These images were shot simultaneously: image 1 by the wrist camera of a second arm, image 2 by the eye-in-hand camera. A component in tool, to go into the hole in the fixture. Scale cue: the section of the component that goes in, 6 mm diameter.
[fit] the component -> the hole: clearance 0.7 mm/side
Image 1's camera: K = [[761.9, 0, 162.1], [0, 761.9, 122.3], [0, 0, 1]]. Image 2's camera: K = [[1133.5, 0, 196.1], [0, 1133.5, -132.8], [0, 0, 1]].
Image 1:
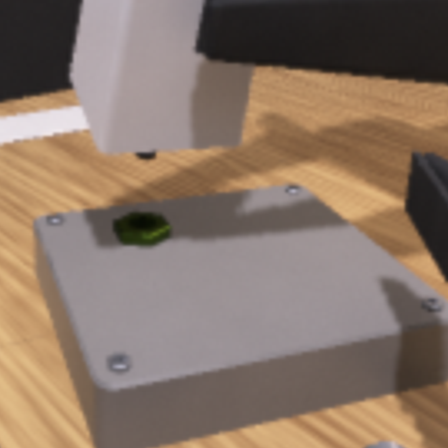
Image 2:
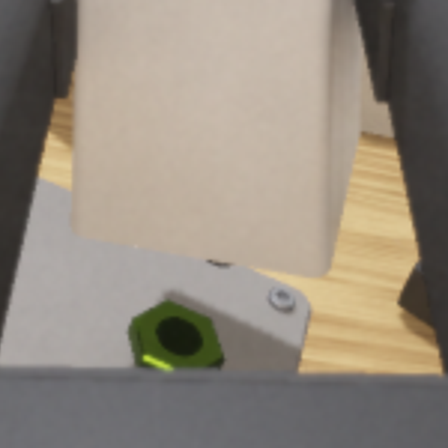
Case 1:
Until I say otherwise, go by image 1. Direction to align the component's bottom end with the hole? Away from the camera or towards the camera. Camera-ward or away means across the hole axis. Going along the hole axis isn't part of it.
Towards
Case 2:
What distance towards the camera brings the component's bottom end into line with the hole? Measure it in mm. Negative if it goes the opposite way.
+1.7
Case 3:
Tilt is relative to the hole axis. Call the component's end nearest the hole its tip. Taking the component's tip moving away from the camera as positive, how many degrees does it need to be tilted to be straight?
-15°
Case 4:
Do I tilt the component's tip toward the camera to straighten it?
Yes.
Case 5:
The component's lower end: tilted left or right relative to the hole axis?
Left
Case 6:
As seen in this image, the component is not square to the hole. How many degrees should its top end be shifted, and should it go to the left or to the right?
8 degrees, to the left
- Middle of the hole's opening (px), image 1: (142, 222)
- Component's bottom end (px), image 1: (144, 153)
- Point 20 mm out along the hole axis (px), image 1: (142, 148)
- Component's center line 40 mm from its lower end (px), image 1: (170, 5)
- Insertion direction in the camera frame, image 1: [-0.01, 0.95, 0.32]
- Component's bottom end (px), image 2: (223, 254)
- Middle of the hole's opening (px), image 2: (179, 336)
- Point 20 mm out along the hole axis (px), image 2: (219, 234)
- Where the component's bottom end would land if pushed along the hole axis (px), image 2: (186, 345)
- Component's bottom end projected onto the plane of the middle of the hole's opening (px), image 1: (144, 219)
